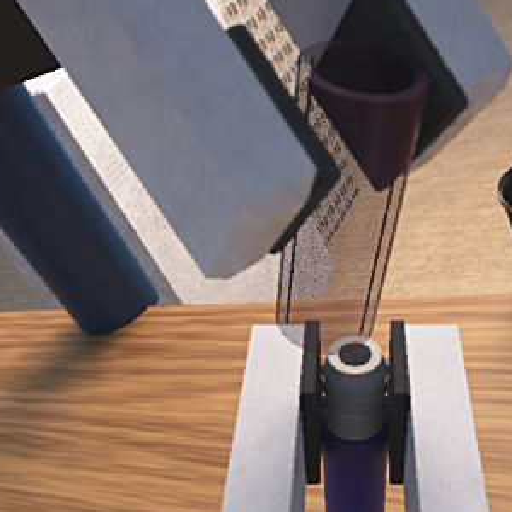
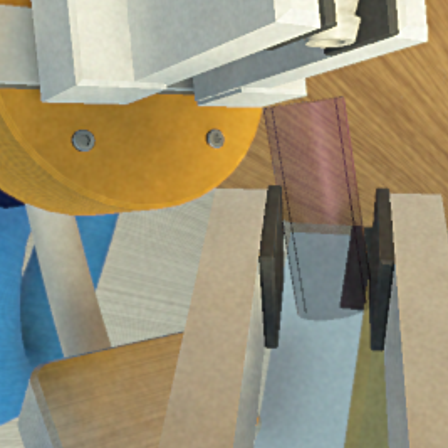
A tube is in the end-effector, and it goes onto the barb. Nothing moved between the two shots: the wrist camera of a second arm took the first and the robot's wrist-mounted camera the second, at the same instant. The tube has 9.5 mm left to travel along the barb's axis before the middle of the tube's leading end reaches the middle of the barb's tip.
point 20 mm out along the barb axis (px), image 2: [337, 163]
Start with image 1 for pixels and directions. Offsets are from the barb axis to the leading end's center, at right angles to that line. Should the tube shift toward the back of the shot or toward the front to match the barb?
Toward the back
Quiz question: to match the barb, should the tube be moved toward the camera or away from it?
Away from it
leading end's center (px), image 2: [303, 101]
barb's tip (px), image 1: [354, 354]
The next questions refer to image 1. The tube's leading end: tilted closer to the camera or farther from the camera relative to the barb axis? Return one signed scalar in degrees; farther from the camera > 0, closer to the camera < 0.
1
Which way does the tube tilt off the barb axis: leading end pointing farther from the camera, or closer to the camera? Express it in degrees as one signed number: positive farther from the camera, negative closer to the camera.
1
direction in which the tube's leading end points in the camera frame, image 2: [-0.15, -0.97, -0.17]
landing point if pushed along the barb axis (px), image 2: [300, 43]
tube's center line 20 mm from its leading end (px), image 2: [322, 219]
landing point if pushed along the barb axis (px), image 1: [326, 367]
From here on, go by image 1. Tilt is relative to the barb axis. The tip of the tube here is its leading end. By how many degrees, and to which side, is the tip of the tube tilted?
8° to the left
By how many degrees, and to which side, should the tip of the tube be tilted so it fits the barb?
8° to the right
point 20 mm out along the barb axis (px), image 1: [354, 246]
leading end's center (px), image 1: [324, 320]
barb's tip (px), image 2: [330, 42]
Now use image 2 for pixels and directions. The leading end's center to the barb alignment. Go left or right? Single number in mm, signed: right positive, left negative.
5.0
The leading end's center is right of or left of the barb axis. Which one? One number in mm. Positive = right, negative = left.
-5.0
